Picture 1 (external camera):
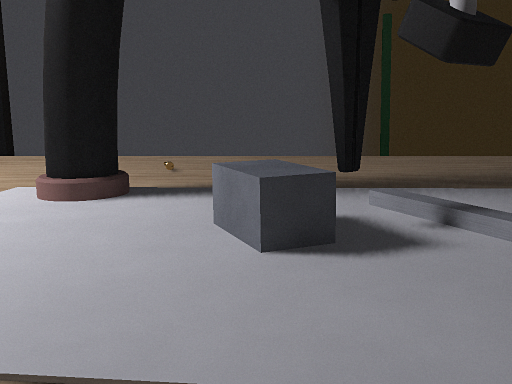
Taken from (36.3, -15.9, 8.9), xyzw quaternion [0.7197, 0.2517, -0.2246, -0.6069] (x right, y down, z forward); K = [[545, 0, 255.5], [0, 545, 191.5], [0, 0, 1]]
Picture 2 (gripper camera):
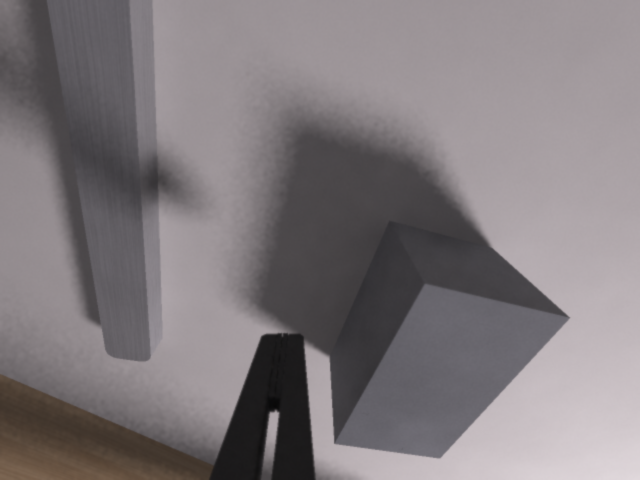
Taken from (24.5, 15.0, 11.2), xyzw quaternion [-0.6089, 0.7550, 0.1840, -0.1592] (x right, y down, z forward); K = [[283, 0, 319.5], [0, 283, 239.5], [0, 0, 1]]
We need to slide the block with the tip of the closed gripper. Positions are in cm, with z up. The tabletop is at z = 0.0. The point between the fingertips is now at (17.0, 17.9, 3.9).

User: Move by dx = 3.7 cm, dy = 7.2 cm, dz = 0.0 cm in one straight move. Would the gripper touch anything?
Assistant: No
